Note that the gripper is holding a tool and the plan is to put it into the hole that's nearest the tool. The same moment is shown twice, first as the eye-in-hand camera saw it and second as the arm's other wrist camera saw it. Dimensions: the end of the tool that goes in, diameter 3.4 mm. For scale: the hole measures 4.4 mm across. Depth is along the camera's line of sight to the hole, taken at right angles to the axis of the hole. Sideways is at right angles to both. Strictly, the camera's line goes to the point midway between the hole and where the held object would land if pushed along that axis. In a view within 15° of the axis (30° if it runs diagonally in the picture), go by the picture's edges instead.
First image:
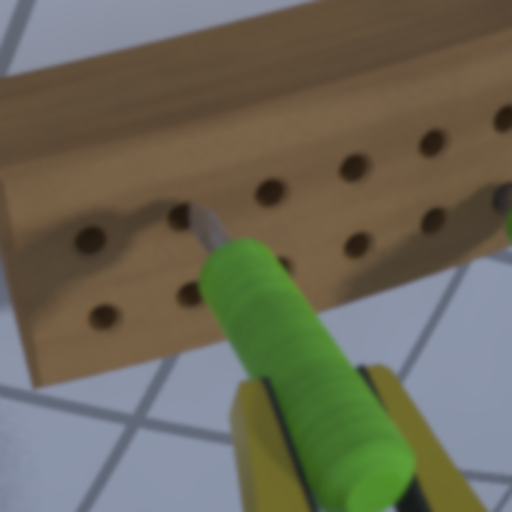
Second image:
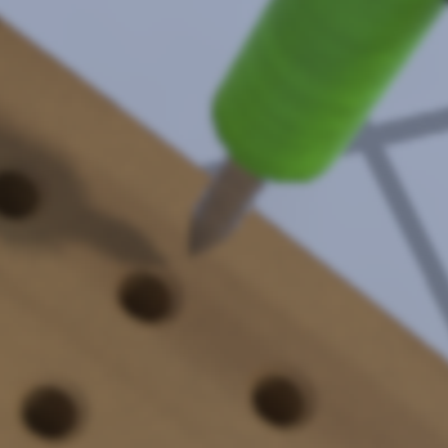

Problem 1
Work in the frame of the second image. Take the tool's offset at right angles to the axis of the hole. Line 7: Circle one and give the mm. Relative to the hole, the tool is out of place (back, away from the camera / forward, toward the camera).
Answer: Back, away from the camera, 3 mm

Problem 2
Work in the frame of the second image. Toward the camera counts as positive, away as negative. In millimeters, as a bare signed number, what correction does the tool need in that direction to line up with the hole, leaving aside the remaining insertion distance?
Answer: 3

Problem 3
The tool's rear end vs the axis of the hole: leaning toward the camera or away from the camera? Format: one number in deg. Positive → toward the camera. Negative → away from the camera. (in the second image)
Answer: 0

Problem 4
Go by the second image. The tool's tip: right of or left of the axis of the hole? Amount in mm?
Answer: right, 1 mm

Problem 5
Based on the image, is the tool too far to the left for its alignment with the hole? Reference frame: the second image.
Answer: No
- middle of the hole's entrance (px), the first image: [183, 219]
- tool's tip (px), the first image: [191, 203]
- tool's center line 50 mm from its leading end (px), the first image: [337, 432]
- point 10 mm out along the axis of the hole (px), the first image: [204, 255]
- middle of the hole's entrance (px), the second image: [147, 292]
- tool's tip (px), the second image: [190, 255]
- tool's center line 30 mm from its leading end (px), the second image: [334, 34]
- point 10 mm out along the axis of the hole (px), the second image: [187, 229]
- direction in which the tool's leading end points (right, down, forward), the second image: [-0.18, 0.42, 0.89]
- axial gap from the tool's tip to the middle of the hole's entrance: 2 mm
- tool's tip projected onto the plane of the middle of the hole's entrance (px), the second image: [181, 269]
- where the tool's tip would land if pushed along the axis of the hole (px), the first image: [186, 195]
